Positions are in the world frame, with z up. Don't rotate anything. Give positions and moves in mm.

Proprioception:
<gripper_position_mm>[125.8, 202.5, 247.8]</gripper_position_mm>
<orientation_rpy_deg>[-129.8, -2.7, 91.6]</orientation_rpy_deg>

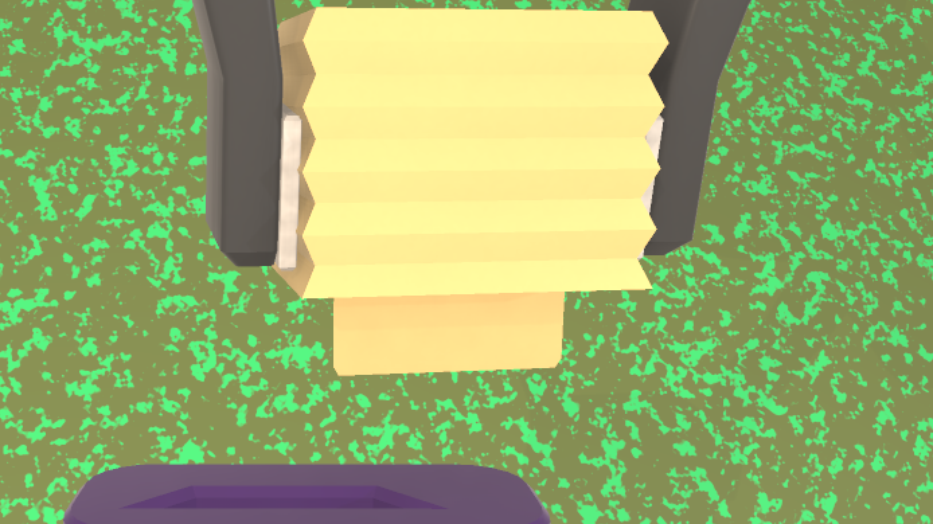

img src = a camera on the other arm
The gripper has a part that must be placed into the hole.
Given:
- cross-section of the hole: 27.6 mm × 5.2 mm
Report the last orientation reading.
[-129.8, -2.7, 91.6]
